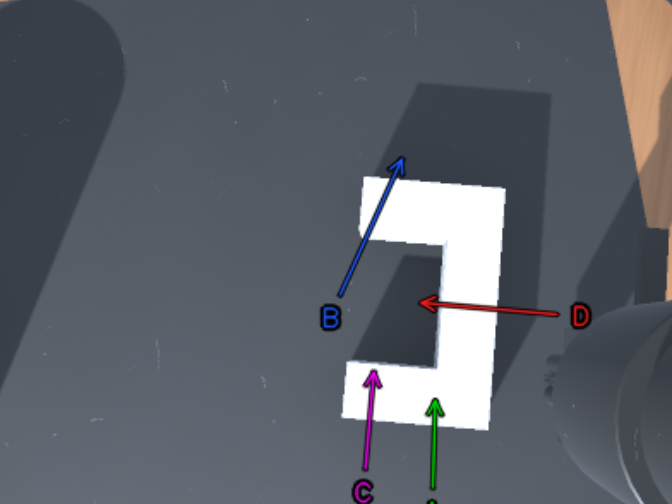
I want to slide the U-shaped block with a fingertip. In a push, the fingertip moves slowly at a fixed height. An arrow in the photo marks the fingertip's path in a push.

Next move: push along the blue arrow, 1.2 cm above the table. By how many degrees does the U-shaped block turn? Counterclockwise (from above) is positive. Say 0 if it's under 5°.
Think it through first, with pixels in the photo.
The push goes from [340, 295] to [401, 159].
In the photo, it goes mostly up.
The center of mass is at [437, 303].
The push's line passes left of the center of mass.
Pushing up, left of the center of mass, turns it clockwise.
Answer: -33
